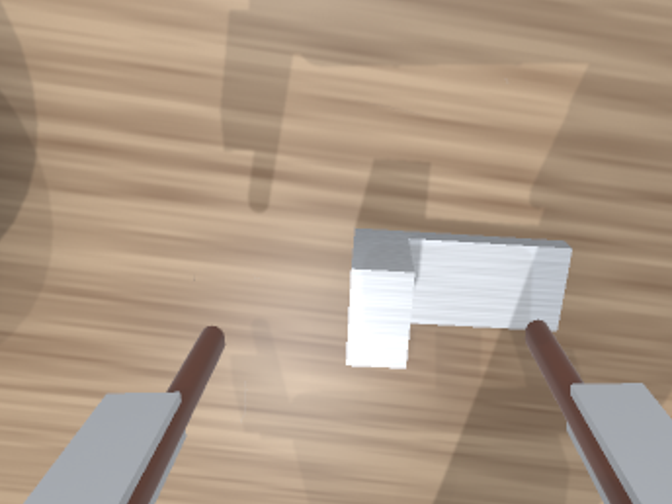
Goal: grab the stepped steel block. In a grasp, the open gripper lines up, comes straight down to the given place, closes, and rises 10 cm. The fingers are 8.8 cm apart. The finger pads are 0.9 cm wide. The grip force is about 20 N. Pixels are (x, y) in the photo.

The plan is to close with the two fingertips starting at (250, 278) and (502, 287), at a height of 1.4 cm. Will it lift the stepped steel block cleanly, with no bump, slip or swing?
Yes
